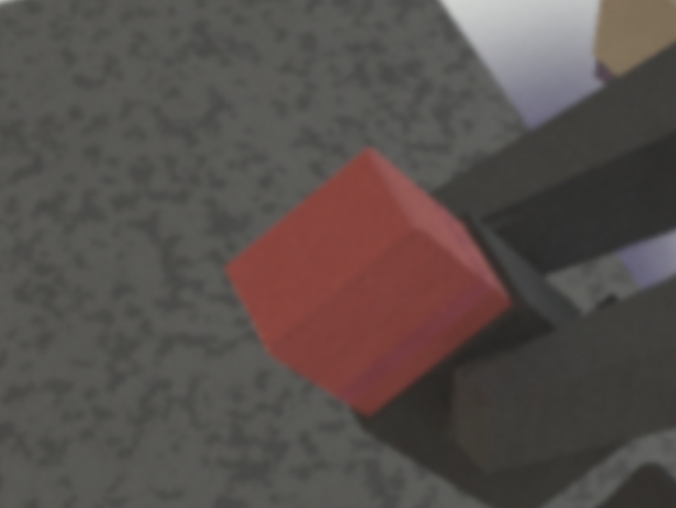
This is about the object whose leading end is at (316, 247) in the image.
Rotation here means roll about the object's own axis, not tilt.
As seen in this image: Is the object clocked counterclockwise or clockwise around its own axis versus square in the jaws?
Clockwise
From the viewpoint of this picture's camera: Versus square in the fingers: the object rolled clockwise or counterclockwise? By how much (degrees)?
Clockwise, 9°
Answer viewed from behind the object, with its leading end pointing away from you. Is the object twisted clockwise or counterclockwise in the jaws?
Counterclockwise
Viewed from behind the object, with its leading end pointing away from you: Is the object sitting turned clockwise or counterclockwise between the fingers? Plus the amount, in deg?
Counterclockwise, 9°
